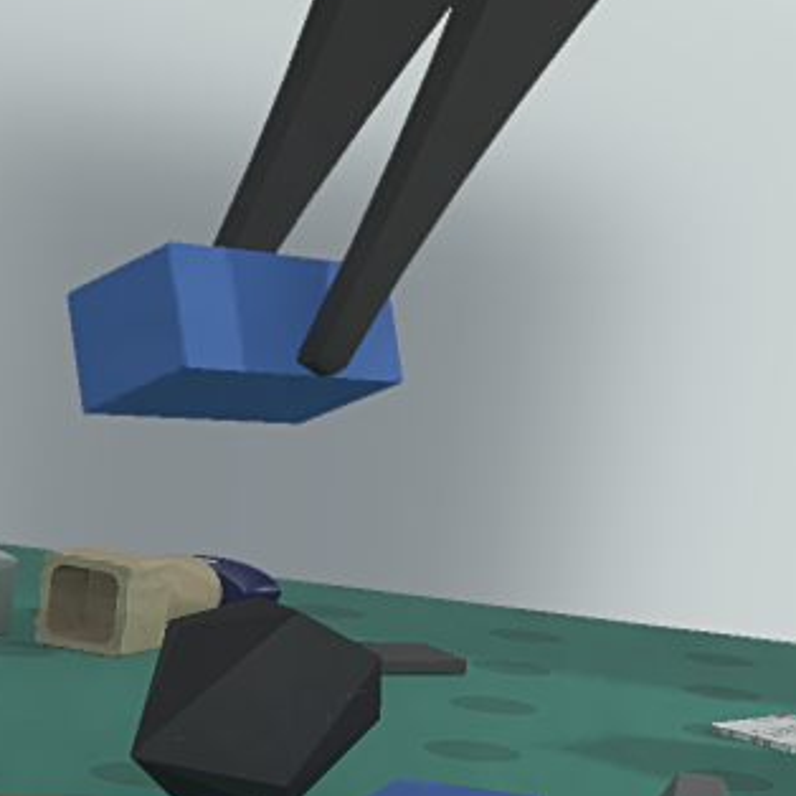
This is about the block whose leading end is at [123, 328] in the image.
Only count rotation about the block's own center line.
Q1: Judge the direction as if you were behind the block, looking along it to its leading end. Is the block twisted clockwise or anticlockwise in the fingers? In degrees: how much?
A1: 16° clockwise
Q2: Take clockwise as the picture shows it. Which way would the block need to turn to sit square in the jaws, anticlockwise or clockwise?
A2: clockwise
